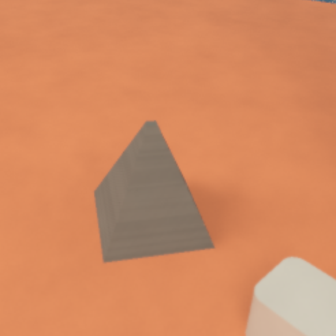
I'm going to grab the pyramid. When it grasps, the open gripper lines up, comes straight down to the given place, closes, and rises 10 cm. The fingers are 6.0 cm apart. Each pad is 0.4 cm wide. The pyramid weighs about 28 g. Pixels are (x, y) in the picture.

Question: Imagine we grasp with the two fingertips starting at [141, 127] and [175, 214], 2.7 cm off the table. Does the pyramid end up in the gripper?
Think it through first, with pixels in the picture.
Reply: Way in: clear.
The fingers overlap it by 1.9 cm from their tips.
Width at the pads: 1.9 cm
Once gripped, the pads press on it about 25° from head-on.
Weight: about 28 g
Center of mass: [150, 194], 0.2 cm horizontally from the middle of where it's gripped
The pads can hold that.
Answer: Yes.
